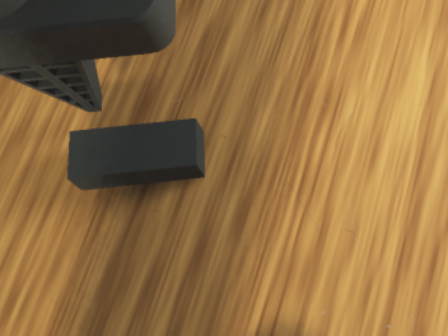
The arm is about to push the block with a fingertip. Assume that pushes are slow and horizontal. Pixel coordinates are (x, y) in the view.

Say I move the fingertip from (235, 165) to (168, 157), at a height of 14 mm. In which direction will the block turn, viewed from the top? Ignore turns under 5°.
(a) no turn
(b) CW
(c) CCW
a
